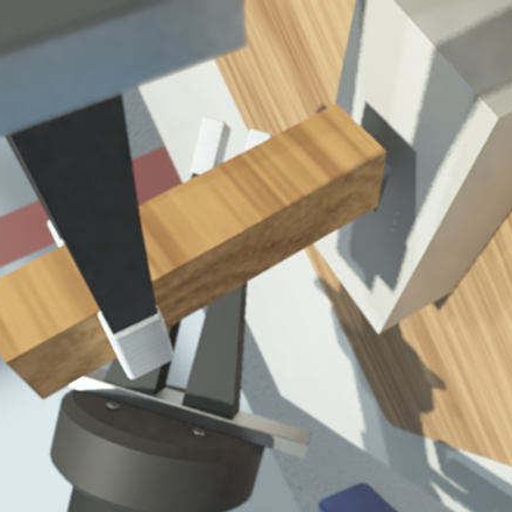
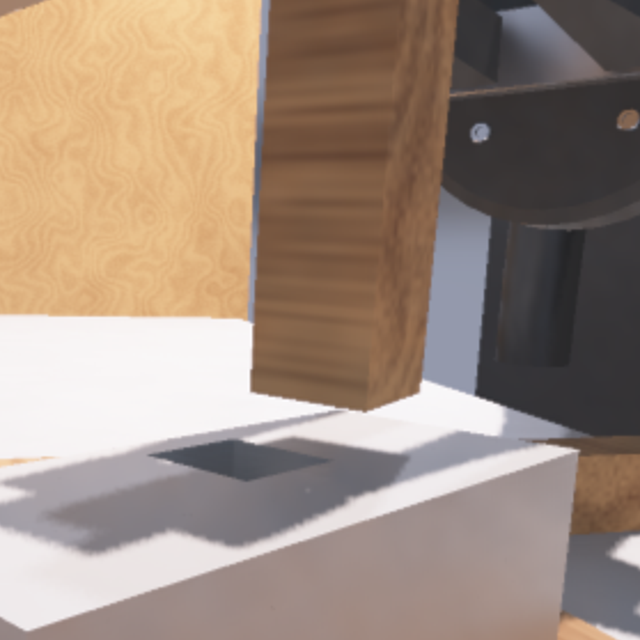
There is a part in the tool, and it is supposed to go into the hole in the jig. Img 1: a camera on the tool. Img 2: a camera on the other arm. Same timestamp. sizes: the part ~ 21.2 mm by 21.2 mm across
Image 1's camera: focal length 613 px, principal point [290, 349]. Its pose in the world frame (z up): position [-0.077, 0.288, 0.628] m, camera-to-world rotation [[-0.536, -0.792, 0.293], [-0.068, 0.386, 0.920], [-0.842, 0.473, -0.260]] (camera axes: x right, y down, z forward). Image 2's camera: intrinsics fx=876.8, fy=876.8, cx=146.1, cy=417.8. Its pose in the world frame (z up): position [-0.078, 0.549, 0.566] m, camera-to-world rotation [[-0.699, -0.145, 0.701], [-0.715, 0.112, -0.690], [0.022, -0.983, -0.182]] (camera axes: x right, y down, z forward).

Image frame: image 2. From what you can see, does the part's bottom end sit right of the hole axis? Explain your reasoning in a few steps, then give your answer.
Tip at [335, 393], hole at [239, 457]
Gap along the axis ≈ 10.0 mm
Pushed straight in, it lands at [332, 450]
Its miss has a component of 92.2 px right
Scale that way ≈ 6.01 px/mm
Offset = 92.2 / 6.01 = 15.3 mm
So: Yes
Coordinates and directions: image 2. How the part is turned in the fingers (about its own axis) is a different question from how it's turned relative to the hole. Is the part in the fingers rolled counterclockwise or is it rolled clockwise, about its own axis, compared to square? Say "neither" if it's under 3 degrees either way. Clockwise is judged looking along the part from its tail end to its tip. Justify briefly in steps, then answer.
Across its tip, its midline runs from [281, 384] to [394, 402]
Square in the fingers, that would run from [281, 384] to [394, 402]
So it's rolled about 0°
So: neither
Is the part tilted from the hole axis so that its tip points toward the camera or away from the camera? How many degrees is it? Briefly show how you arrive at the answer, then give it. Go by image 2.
If it were straight, the part would be seen about 82° from end-on
It's seen about 79° from end-on
Its tail end leans 82 - 79 = 3° toward the camera, so its tip points away from the camera
So: 3 degrees away
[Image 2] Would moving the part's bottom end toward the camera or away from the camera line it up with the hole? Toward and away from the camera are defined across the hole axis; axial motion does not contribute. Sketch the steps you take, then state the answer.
Image 2: tip at [335, 393], hole at [239, 457]
Image 1: tip at [357, 156], hole at [362, 166]
Let g be the gap along the axis, d the offset away from image 2's camera, and s the offset to the right in image 2
s ≈ 15.4 mm
In image 2 it looks 11.8 mm out along the axis: 0.97 g + 0.22 d - 0.01 s = 11.8
In image 1 it looks -3.0 mm across the axis (down is positive): -0.92 d + 0.4 s = -3.0
Solving: g = 10.1 mm, d = 10.0 mm
So: Toward
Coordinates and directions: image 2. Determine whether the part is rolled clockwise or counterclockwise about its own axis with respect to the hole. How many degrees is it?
8 degrees counterclockwise
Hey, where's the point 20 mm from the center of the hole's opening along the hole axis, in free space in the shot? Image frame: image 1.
[309, 192]
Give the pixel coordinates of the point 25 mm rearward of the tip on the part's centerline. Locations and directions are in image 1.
[283, 197]
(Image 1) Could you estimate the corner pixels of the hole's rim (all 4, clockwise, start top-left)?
[349, 116], [391, 169], [375, 212], [337, 163]
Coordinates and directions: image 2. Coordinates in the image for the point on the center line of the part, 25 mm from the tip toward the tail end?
[346, 243]
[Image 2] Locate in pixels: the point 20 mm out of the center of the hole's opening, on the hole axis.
[244, 336]
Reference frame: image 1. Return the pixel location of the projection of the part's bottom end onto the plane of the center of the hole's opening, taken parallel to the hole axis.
[386, 142]
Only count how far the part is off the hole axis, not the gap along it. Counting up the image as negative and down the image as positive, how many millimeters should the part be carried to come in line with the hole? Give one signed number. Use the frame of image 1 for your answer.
+3.2 mm
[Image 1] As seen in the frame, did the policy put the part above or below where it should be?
Above
